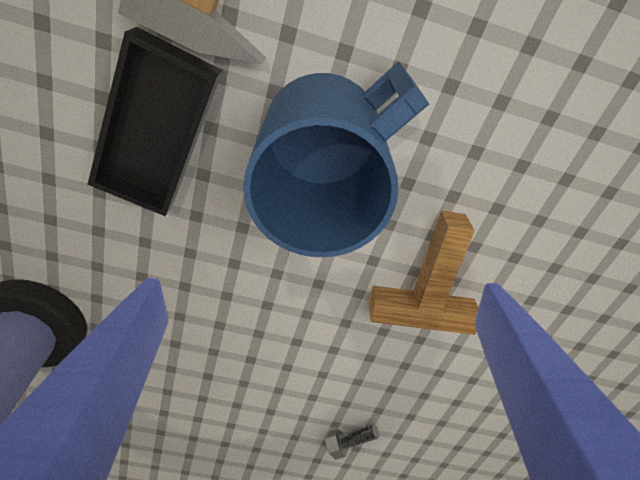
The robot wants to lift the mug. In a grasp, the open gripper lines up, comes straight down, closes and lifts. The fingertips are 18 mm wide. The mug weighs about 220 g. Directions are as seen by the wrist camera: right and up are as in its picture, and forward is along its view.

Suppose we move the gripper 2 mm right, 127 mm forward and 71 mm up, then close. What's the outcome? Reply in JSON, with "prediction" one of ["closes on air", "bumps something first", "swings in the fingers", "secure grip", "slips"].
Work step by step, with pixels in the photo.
Open fingertips: (242, 151) and (406, 153)
Their height above the table: 44 mm
Way in: clear.
The fingers overlap it by 47 mm from their tips.
Width at the pads: 78 mm
Once gripped, the pads press on it head-on.
Weight: about 220 g
Center of mass: (328, 148), 6 mm horizontally from the middle of where it's gripped
The pads can hold that.
Answer: {"prediction": "secure grip"}
